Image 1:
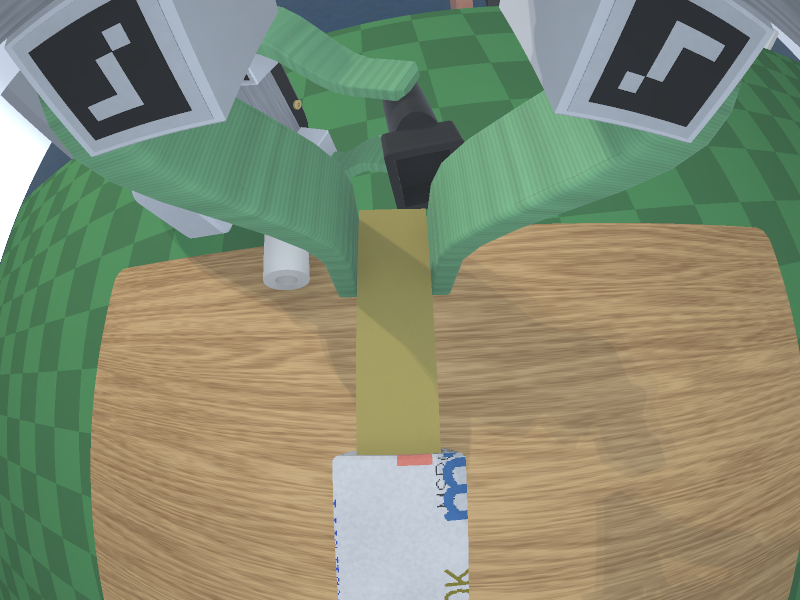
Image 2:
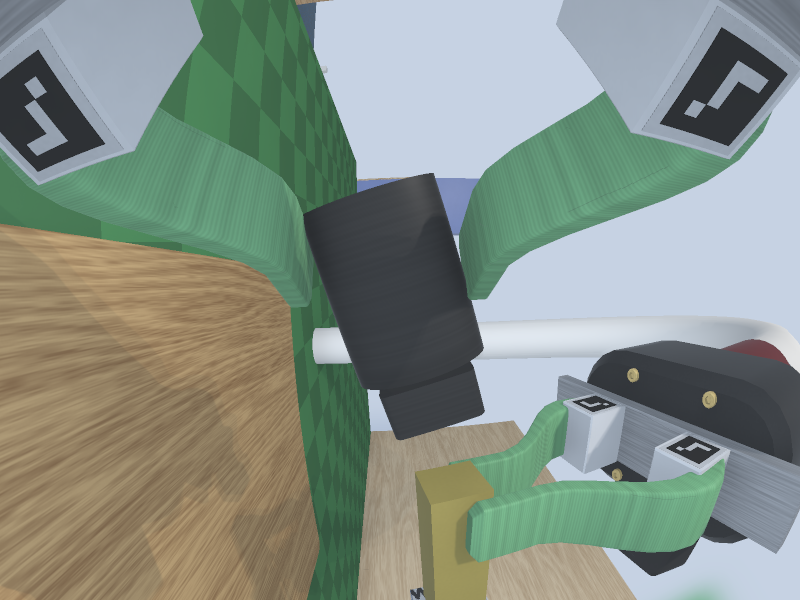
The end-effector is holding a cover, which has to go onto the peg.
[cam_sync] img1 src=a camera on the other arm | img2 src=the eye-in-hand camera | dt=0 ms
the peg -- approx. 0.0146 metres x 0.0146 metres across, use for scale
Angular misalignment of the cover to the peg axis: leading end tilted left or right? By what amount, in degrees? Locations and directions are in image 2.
12° right
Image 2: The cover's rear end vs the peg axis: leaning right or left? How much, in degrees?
12° left
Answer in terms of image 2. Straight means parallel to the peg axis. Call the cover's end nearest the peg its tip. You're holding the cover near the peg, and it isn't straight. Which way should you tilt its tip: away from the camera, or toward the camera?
toward
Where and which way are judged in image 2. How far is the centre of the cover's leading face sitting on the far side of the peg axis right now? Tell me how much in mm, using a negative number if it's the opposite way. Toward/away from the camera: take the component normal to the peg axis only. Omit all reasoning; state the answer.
9.4
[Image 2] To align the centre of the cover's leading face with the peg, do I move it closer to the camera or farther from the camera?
closer
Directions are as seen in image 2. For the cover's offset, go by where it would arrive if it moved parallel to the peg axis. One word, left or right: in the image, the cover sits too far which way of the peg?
left
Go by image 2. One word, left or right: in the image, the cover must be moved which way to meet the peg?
right
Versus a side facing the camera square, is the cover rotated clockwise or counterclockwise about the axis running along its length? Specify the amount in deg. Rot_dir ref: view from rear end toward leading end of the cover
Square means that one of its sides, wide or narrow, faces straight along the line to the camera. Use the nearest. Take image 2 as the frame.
1° clockwise
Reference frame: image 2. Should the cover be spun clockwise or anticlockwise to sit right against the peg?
anticlockwise
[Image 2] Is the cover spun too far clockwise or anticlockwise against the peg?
clockwise
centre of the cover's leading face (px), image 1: (429,178)
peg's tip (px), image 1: (392,227)
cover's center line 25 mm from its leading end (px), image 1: (415,136)
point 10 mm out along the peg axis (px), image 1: (392,194)
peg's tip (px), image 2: (452,480)
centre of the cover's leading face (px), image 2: (435,406)
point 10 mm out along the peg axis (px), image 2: (451,444)
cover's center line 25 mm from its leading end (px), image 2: (404,311)
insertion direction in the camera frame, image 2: [0.08, 0.99, 0.08]
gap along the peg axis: 15.8 mm
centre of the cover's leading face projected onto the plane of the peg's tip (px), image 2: (437,461)
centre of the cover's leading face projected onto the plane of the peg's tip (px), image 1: (434,228)
